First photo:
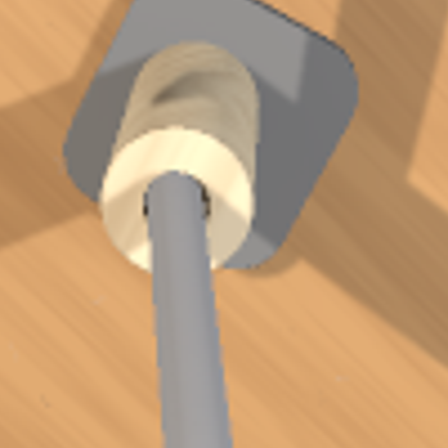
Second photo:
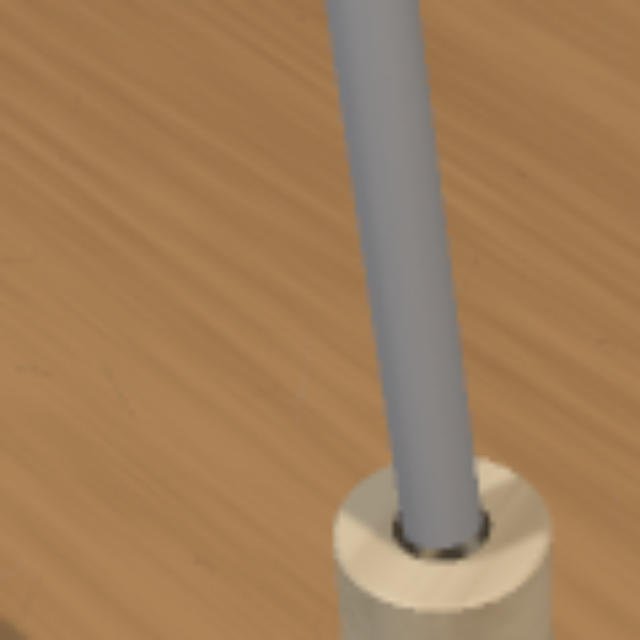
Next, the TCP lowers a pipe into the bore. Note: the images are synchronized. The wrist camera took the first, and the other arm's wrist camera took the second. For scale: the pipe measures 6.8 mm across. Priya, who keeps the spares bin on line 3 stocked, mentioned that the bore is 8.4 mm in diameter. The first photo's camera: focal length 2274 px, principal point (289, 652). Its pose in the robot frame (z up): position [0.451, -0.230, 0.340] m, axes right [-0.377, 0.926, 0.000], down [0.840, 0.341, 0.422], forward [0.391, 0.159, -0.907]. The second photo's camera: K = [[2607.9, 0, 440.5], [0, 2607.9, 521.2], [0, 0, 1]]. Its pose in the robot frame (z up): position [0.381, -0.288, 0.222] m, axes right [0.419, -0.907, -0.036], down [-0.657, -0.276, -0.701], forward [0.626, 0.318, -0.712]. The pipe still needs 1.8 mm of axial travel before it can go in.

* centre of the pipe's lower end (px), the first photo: (174, 197)
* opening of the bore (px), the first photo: (176, 205)
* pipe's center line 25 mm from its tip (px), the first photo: (182, 282)
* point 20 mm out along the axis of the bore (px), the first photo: (168, 247)
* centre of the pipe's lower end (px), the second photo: (442, 524)
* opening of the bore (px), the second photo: (441, 527)
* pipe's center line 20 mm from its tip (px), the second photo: (415, 324)
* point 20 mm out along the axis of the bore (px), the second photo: (432, 351)
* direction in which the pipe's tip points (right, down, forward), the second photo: [0.11, 0.80, 0.60]
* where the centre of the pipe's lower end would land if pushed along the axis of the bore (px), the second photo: (443, 539)
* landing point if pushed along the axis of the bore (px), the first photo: (174, 193)

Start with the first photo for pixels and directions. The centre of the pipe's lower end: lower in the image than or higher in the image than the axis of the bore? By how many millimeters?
1.4 mm higher

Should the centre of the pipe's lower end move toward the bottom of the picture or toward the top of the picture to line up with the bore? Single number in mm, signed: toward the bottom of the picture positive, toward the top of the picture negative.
1.4

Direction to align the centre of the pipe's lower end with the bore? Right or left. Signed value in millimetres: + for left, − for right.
-0.2

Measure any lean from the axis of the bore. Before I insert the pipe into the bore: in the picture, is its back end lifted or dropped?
Dropped

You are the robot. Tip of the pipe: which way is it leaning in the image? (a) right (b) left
b

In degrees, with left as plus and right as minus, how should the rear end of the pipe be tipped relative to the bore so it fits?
+5°
